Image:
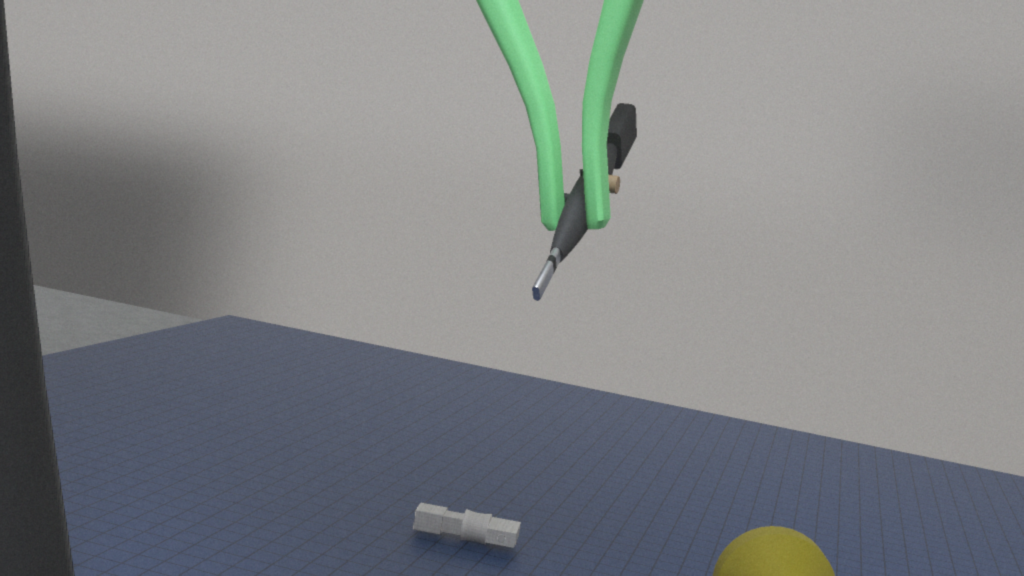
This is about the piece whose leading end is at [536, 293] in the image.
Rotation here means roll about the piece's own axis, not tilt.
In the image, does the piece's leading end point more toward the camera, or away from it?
Toward
